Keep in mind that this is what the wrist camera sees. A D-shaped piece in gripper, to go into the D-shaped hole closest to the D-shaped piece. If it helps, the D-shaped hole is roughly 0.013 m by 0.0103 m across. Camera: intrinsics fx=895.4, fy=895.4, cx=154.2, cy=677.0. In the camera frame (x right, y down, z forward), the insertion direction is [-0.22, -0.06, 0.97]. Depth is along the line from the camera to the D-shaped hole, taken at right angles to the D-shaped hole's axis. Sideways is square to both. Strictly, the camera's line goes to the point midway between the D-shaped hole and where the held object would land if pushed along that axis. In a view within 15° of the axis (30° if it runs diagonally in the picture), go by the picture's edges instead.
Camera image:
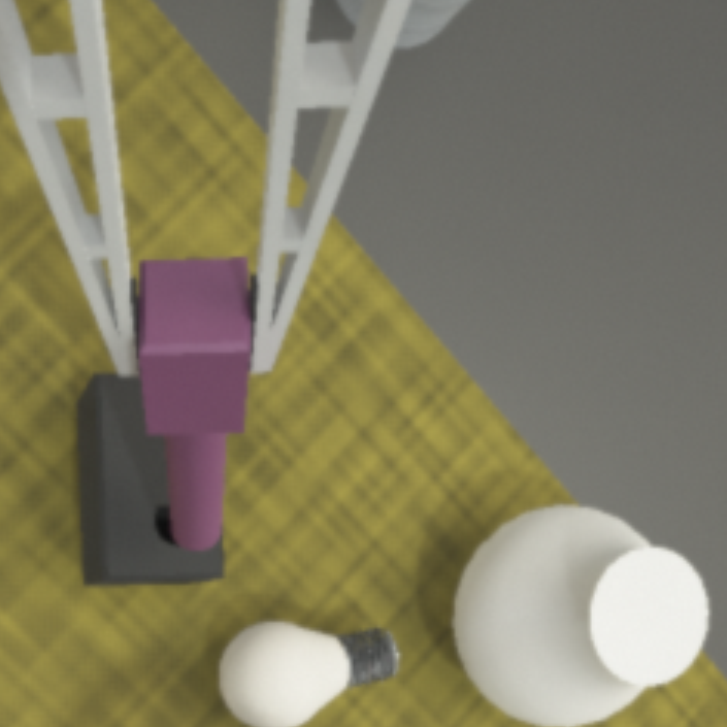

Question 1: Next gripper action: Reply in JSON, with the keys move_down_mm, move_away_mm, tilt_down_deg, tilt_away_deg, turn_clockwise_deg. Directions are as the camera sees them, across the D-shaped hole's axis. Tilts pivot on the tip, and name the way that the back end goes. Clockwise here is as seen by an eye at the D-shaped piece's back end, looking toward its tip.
{"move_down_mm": -3.4, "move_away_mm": 2.4, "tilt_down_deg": 23, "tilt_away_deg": 7, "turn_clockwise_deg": -4}

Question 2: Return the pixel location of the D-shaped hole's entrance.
(178, 520)

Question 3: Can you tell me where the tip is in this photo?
(196, 527)

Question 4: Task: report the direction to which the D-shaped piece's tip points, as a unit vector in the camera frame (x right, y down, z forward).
[0.05, 0.26, 0.96]

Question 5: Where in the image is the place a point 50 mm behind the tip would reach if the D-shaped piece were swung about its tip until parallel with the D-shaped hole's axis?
(267, 501)

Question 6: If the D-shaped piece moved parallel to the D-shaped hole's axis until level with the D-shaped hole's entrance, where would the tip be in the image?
(175, 536)
